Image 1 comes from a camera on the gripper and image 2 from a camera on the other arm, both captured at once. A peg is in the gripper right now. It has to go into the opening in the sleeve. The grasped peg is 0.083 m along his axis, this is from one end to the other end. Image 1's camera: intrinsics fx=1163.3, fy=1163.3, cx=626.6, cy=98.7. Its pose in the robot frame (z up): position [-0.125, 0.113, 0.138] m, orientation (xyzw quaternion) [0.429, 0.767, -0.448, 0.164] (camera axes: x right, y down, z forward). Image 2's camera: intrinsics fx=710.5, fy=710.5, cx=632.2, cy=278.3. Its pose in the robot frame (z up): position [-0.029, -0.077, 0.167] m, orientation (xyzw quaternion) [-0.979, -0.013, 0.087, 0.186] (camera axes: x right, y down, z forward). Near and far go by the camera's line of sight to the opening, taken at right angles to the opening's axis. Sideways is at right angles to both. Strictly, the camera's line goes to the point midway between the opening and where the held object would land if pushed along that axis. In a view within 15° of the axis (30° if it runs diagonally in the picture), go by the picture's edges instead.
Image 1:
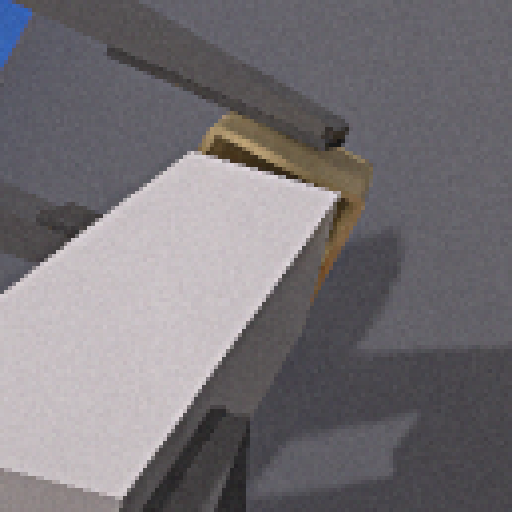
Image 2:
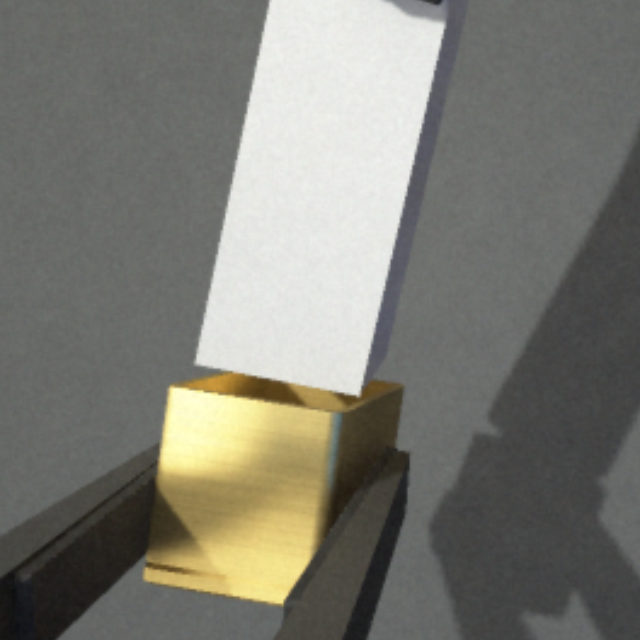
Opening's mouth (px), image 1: (250, 235)
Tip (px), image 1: (248, 241)
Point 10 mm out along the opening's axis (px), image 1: (239, 254)
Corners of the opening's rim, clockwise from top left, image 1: (216, 134), (356, 205), (283, 334), (143, 267)
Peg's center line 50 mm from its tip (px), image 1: (114, 396)
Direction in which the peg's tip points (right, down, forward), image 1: [-0.04, -0.21, 0.98]
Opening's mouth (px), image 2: (298, 385)
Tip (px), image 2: (301, 360)
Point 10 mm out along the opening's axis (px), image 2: (307, 322)
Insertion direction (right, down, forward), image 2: [-0.15, 0.99, 0.02]
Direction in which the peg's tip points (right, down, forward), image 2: [-0.25, 0.96, 0.09]
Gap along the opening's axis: 3.8 mm
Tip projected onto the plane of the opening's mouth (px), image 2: (297, 384)
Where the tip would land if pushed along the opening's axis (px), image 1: (252, 234)
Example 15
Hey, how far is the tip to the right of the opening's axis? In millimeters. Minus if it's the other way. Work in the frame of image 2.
-0.1
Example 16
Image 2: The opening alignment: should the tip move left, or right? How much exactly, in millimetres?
Right, 0.1 mm
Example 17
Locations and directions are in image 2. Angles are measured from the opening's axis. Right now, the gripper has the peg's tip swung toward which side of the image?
Left
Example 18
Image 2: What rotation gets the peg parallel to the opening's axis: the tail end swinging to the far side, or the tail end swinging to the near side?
Far side
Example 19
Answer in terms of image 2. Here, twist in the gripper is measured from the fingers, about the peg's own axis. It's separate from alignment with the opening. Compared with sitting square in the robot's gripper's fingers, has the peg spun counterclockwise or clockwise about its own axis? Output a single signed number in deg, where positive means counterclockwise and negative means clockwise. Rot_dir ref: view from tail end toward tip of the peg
-10
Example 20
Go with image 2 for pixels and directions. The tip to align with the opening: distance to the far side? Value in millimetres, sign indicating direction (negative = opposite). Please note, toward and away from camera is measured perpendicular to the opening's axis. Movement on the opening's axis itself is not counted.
-0.2
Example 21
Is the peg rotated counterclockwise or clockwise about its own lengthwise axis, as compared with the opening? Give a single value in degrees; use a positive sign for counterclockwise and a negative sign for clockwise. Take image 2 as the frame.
13
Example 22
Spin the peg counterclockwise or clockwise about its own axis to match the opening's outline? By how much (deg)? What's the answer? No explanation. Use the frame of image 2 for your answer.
Clockwise, 13°
